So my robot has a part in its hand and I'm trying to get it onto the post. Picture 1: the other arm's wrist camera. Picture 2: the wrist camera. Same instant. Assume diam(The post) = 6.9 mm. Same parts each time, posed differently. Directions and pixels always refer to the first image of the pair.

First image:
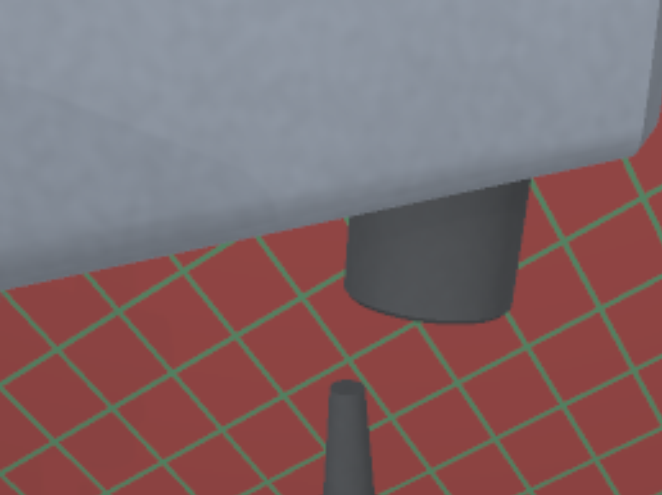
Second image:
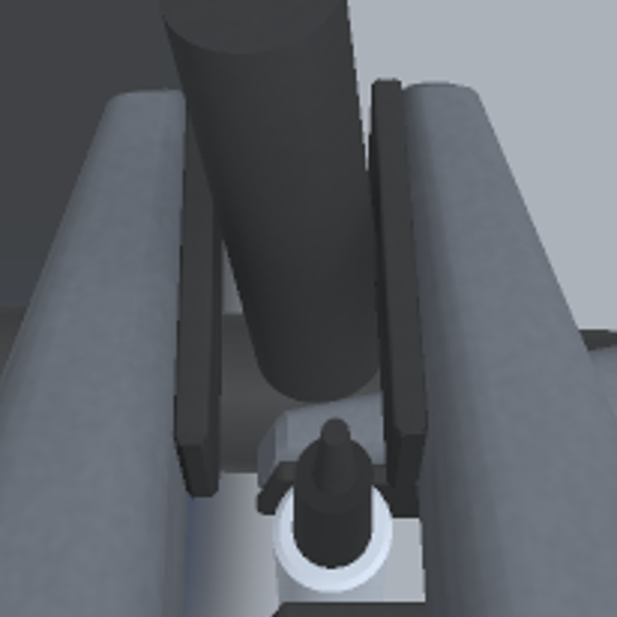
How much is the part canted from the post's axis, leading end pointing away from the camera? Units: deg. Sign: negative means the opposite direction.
-6
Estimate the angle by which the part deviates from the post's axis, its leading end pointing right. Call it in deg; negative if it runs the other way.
-5
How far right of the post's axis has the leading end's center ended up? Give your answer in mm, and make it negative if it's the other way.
5
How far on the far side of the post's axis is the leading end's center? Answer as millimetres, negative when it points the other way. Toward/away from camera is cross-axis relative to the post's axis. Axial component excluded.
1
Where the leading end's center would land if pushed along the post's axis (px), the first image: [425, 381]

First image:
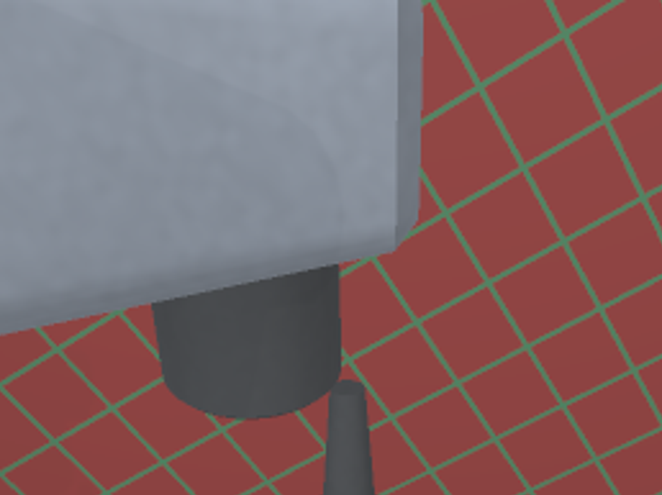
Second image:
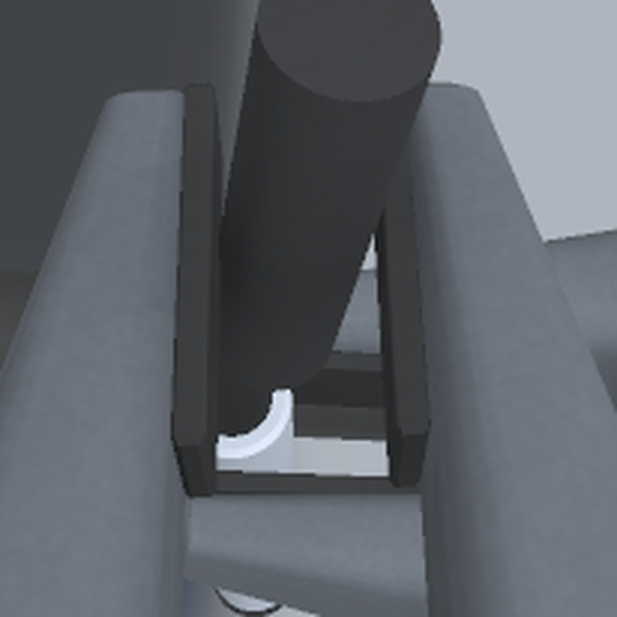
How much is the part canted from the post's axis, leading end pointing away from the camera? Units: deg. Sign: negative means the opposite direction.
8
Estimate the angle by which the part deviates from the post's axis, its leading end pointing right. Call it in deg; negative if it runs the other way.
1
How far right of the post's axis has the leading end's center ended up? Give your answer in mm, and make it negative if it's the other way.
-5
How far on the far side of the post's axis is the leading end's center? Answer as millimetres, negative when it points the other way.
-4
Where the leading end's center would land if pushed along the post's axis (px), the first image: [256, 418]

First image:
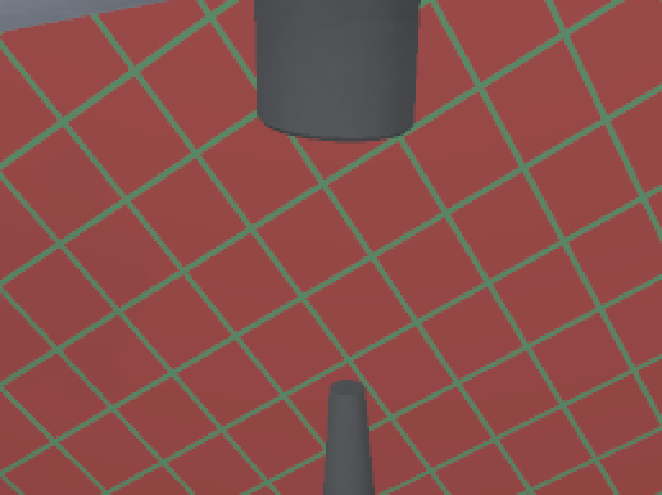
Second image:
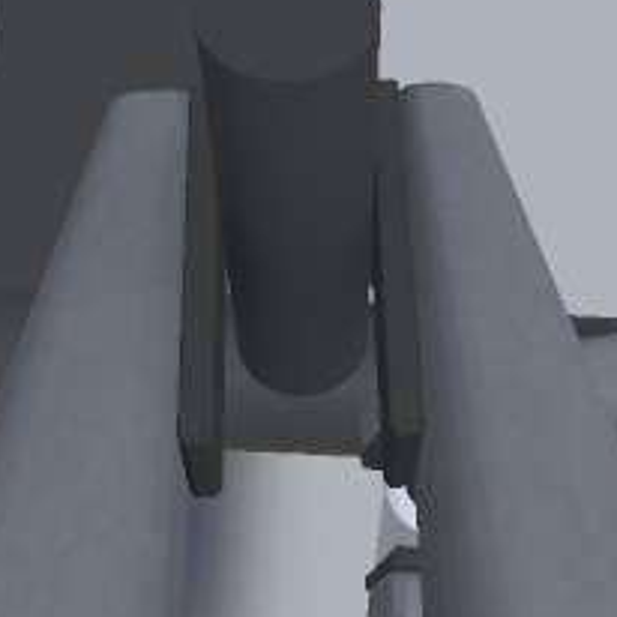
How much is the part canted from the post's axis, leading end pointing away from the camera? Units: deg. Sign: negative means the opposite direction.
-1
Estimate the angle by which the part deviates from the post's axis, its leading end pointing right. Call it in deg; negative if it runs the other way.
-2
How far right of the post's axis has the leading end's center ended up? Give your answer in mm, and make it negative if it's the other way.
0
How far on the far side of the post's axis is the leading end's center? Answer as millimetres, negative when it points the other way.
13
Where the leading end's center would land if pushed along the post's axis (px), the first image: [339, 304]
